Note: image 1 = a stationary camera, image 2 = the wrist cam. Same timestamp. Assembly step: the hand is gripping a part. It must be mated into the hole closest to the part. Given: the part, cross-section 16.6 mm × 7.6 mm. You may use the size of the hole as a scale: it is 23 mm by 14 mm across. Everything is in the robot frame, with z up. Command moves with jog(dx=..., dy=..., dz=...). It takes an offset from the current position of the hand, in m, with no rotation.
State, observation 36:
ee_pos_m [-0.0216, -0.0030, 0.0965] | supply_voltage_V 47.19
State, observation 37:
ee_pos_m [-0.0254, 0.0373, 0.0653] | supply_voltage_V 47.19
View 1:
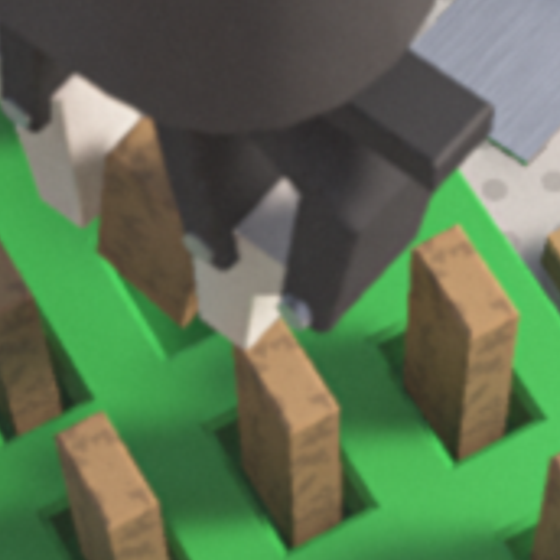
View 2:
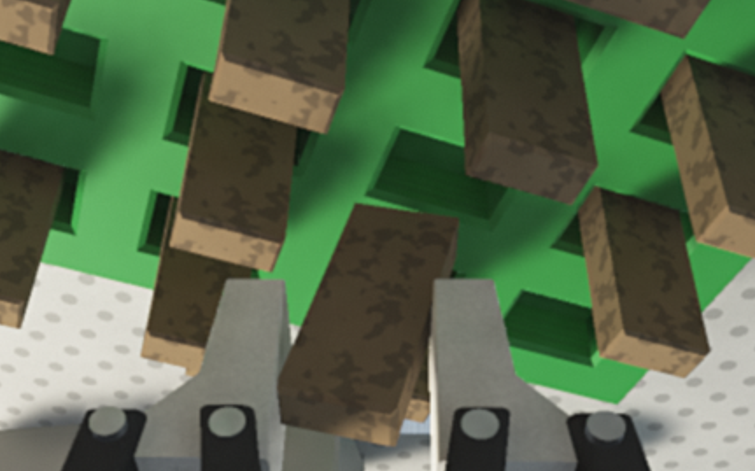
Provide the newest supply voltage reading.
47.19 V
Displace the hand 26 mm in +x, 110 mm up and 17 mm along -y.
jog(dx=0.0260, dy=-0.0170, dz=0.1100)
